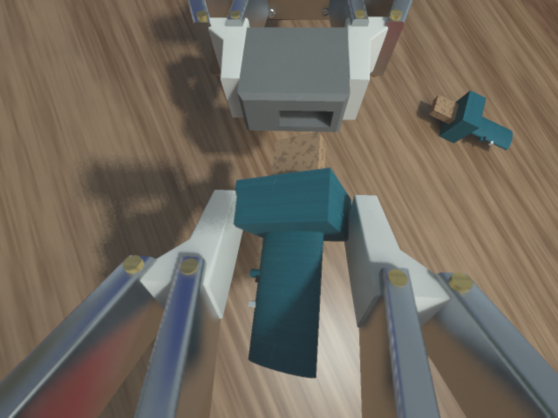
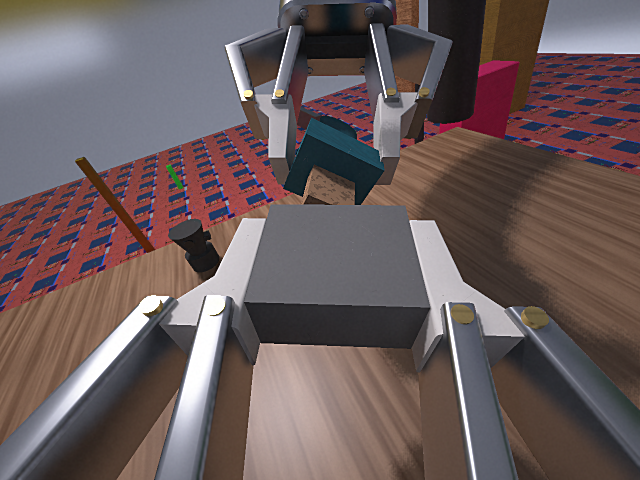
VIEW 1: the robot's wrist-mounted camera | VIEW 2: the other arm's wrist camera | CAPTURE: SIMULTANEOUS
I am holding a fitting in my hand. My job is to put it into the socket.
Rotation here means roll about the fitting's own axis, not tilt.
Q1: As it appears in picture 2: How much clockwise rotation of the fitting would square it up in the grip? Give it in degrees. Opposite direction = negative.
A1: -26
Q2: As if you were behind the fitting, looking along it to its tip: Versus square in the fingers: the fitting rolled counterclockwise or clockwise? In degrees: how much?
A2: 26 degrees counterclockwise
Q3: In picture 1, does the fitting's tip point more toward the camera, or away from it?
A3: away
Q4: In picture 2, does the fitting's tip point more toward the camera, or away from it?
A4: toward
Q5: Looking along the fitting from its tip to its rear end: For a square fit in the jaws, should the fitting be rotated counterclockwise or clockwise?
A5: counterclockwise
